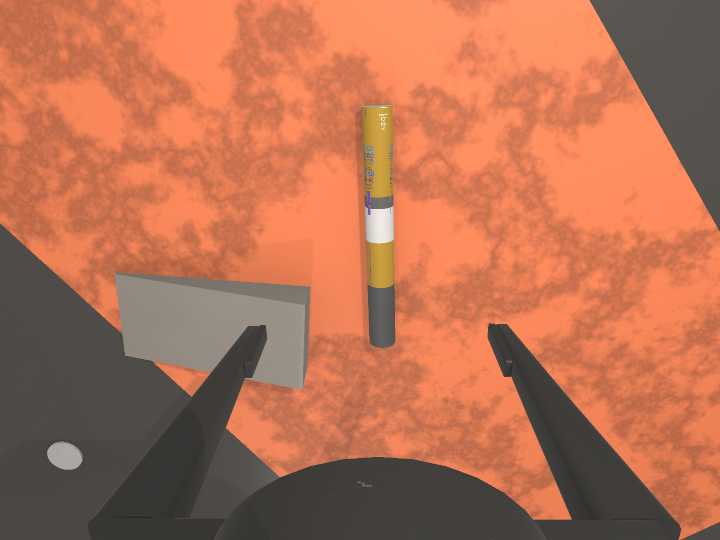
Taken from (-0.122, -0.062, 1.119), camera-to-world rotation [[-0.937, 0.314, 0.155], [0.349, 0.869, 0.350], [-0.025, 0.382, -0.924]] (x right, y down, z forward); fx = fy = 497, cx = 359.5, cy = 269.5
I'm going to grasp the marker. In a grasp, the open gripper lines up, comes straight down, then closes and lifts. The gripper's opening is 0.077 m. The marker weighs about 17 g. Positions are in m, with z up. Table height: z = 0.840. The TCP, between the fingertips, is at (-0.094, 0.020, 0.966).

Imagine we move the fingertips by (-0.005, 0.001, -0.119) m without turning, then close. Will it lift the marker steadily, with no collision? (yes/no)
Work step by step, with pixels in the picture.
Open fingertips: (317, 227) and (452, 225)
Their height above the table: 0.007 m
Way in: clear.
The fingers overlap it by 0.009 m from their tips.
Width at the pads: 0.015 m
Once gripped, the pads press on it head-on.
Weight: about 17 g
Center of mass: (379, 235), 0.004 m horizontally from the middle of where it's gripped
The pads can hold that.
Answer: yes

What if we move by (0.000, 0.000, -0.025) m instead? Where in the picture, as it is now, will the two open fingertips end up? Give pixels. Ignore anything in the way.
(279, 300) and (474, 298)

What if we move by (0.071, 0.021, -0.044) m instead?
(167, 366) and (330, 365)

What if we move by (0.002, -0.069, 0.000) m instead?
(165, 145) and (419, 140)
